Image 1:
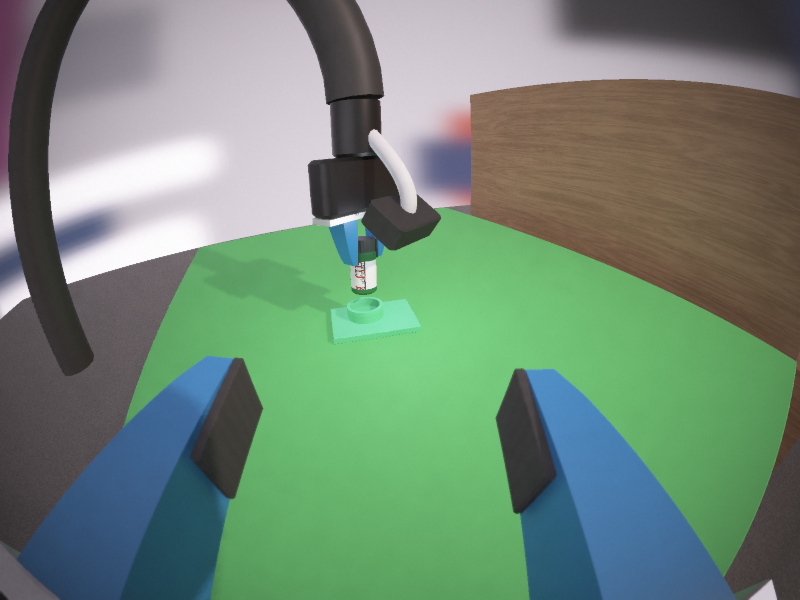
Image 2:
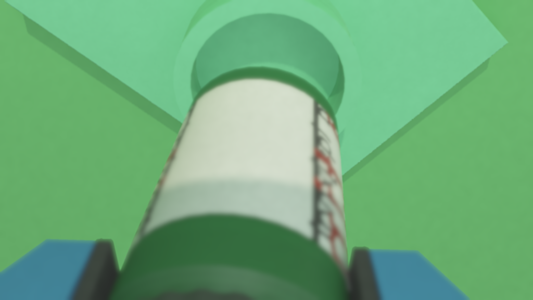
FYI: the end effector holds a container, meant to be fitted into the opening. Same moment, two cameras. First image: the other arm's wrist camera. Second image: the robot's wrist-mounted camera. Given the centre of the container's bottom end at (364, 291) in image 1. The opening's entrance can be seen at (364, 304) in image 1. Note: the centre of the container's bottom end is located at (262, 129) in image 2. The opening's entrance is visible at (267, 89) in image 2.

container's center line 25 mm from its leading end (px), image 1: (363, 267)
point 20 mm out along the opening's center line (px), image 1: (363, 286)
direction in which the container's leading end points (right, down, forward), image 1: [0.00, 0.93, 0.36]
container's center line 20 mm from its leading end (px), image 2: (249, 208)
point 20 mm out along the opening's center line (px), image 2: (268, 145)
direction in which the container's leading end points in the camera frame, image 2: [0.09, -0.59, 0.80]
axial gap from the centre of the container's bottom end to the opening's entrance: 14.7 mm
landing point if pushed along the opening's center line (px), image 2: (262, 89)
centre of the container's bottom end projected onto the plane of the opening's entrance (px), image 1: (365, 304)
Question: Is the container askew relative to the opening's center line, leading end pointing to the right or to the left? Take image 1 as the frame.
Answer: left
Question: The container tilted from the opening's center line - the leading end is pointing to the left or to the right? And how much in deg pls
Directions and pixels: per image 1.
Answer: 2.6° left
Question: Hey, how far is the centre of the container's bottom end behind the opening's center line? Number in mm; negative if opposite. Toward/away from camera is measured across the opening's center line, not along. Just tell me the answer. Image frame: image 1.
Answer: +0.8
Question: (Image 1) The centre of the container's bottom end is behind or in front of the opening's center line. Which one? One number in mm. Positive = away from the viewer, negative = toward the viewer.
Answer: +0.8
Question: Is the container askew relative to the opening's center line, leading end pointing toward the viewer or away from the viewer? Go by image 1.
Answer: toward
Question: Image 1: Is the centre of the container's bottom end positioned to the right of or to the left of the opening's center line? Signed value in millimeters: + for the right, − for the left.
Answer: +0.6
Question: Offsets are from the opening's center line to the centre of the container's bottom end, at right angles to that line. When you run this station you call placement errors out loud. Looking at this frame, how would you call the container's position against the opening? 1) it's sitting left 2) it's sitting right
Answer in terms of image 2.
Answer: 1
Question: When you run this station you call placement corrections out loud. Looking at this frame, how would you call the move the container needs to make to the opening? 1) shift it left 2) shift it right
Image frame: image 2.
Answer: 2
